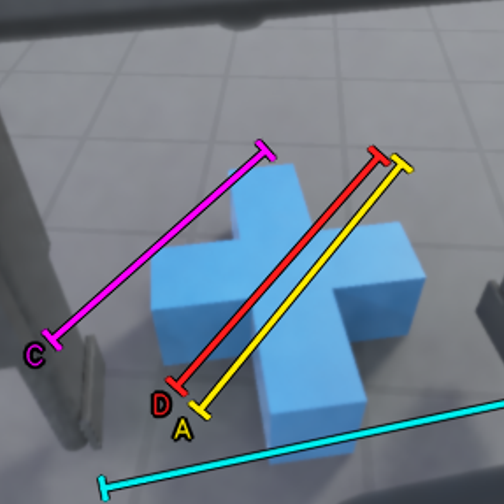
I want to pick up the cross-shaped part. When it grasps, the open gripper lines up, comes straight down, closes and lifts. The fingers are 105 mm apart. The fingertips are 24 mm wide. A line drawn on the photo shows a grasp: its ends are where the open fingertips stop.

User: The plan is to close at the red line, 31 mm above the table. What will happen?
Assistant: The fingers miss it, and close on air.
